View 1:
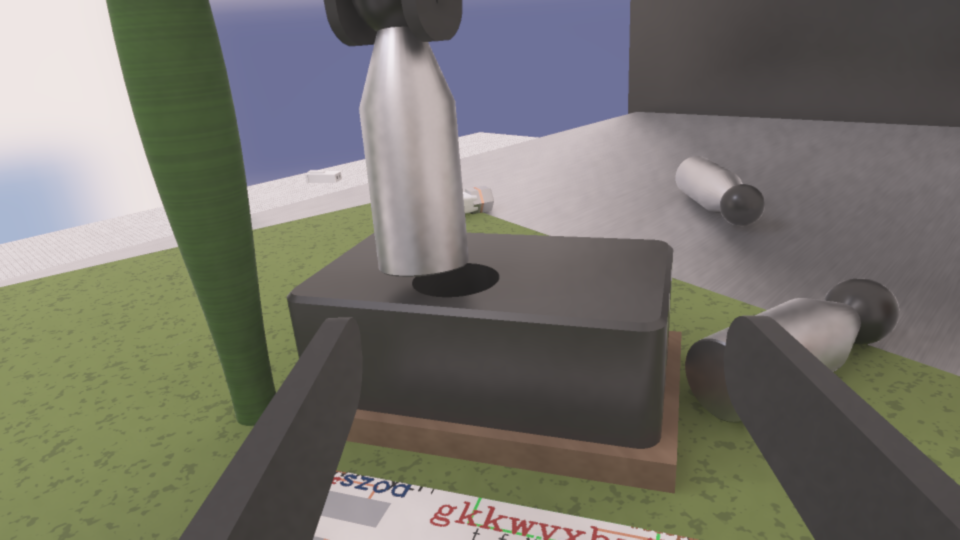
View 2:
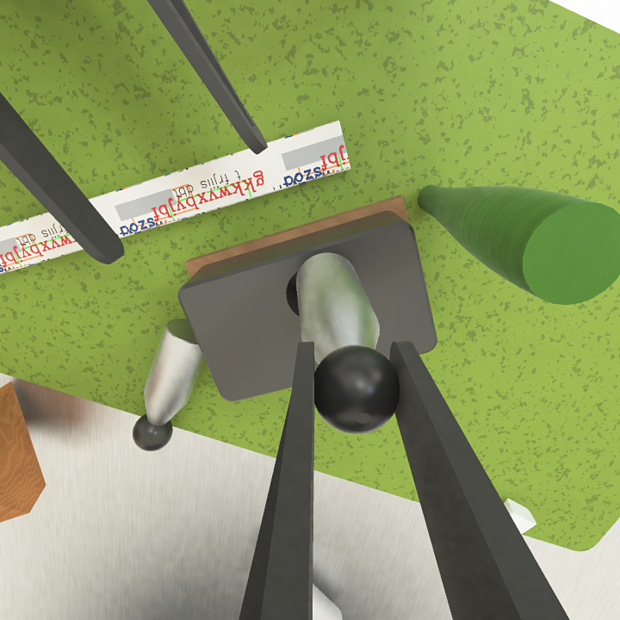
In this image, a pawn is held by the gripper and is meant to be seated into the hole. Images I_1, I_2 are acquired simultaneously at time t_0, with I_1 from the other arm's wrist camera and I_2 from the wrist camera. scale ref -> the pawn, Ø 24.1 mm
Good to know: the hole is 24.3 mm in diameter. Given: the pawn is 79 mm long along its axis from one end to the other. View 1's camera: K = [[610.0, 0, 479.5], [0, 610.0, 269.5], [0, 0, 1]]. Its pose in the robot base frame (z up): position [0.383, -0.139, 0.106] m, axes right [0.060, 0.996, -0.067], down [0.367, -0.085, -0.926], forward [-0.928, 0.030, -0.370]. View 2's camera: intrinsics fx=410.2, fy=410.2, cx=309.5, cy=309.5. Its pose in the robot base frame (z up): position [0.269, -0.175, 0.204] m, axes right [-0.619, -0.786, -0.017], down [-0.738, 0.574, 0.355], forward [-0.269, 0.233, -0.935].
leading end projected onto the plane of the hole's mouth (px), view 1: (426, 285)
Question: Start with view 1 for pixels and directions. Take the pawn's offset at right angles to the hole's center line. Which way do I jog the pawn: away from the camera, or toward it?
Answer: away
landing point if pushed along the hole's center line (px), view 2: (326, 277)
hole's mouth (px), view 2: (315, 294)
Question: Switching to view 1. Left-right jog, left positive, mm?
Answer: -8 mm
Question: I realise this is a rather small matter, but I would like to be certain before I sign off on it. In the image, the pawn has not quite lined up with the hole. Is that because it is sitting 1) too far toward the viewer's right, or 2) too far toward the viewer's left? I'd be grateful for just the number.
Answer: 2
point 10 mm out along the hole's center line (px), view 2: (315, 302)
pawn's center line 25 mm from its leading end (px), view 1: (414, 171)
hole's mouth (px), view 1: (455, 279)
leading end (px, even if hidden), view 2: (326, 281)
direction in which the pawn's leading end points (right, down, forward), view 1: [0.08, 0.97, 0.24]
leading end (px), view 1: (424, 265)
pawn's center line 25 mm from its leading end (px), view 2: (334, 309)
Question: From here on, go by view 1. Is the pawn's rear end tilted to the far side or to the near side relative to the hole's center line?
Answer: far side
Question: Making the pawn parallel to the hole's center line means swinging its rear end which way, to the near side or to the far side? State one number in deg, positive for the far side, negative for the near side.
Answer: -8
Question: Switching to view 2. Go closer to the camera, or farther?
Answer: Farther.
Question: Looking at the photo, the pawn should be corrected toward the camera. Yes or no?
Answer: No
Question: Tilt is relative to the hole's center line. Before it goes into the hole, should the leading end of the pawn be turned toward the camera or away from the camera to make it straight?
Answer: away
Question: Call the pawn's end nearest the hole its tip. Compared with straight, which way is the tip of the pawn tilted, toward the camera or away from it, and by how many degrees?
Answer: Toward the camera, 6°
